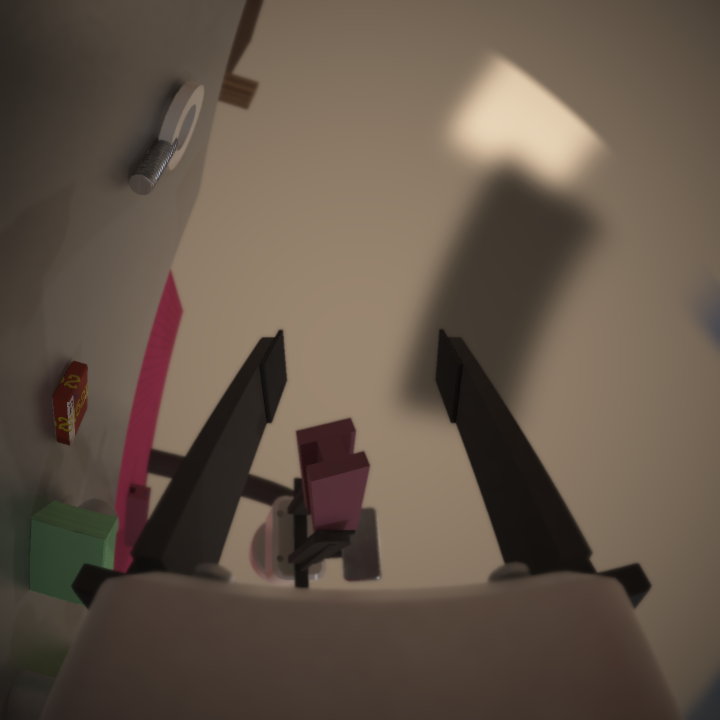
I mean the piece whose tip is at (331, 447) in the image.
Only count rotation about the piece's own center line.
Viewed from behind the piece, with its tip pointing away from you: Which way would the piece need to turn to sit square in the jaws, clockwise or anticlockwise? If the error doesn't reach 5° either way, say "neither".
Anticlockwise
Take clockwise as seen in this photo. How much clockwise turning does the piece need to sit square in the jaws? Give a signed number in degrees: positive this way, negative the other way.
15
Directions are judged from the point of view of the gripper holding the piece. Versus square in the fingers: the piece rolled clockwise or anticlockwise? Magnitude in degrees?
Clockwise, 15°
